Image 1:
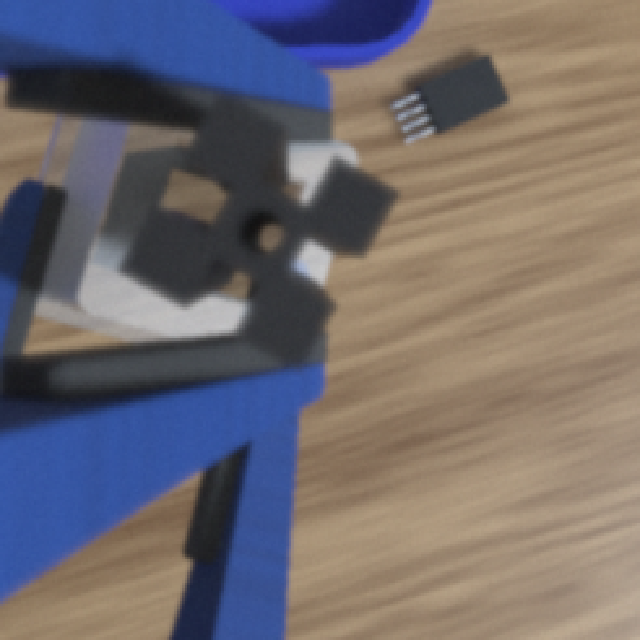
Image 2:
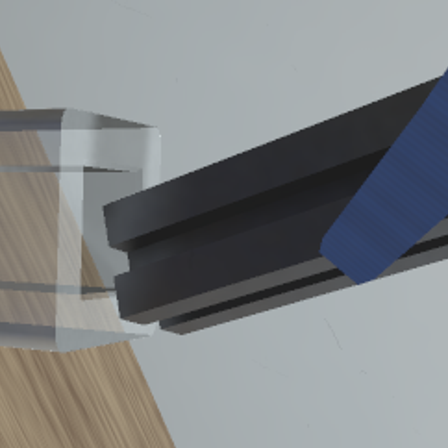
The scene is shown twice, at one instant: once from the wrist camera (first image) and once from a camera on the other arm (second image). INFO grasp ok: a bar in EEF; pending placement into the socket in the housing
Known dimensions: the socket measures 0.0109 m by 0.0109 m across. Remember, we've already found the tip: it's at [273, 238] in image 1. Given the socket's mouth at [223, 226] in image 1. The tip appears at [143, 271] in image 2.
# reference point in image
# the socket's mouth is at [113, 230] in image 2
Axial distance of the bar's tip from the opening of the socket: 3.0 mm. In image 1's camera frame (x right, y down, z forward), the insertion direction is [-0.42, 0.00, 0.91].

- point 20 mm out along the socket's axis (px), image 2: [342, 238]

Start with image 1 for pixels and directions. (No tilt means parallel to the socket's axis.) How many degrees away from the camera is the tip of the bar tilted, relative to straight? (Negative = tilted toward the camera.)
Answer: 20°
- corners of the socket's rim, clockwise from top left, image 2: [86, 165], [140, 172], [137, 289], [82, 295]

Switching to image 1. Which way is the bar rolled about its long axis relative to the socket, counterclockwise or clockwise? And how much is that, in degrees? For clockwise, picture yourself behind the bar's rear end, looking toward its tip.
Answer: 13° clockwise
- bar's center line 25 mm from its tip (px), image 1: [268, 236]
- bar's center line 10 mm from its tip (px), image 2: [245, 237]

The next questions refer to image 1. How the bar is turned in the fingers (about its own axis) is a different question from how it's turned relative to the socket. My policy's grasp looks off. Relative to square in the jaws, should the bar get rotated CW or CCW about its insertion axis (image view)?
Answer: CCW

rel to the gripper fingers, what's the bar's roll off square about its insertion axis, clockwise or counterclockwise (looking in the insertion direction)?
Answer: clockwise
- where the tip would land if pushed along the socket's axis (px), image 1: [262, 238]

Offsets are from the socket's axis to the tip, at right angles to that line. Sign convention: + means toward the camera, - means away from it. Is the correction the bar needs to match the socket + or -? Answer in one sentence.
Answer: The correction is +.

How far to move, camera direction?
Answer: 3.4 mm toward the camera.
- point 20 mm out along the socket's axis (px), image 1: [307, 227]
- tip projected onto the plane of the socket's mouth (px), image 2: [112, 270]
